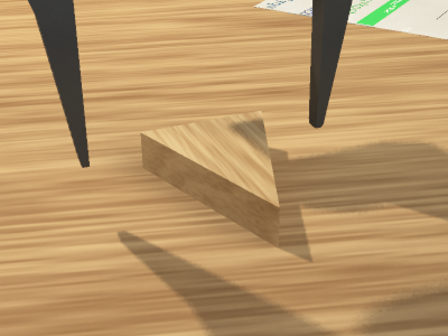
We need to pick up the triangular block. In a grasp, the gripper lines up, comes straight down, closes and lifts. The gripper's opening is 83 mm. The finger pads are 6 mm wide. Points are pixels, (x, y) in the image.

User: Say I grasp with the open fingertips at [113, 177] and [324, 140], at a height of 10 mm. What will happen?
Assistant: It's held firmly, and lifts cleanly.
